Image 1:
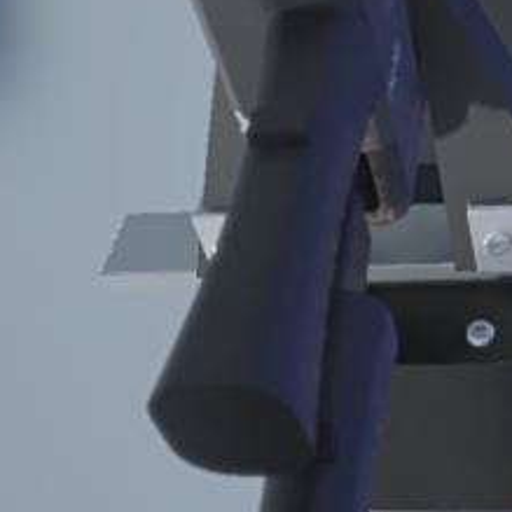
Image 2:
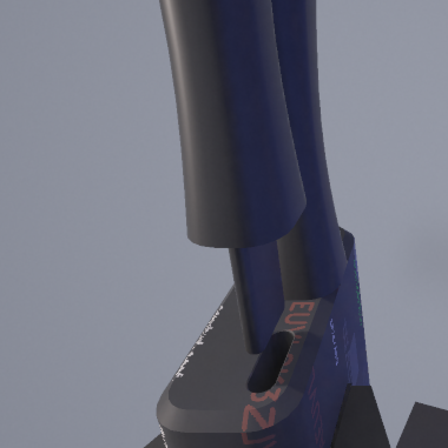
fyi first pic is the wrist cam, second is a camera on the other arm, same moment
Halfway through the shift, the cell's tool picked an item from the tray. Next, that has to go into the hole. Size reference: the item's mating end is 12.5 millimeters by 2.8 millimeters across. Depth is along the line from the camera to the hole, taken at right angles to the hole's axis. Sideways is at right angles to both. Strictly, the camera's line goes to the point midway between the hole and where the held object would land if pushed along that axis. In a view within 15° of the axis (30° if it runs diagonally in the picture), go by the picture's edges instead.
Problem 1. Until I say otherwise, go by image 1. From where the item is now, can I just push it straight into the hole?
Yes. It's lined up and straight, so push it straight in.
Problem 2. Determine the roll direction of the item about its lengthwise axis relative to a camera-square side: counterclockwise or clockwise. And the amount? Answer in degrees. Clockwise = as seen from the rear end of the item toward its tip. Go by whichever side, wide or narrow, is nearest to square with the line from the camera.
counterclockwise, 15°
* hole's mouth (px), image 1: (361, 183)
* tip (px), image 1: (356, 215)
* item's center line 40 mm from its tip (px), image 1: (319, 472)
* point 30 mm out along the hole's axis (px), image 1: (328, 355)
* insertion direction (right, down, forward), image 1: [0.04, -0.72, 0.69]
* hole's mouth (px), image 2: (271, 358)
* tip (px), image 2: (266, 328)
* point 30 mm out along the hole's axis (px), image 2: (239, 189)
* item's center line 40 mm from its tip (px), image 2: (229, 75)
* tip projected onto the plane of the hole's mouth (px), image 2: (272, 359)
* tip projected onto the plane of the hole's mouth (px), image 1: (362, 183)
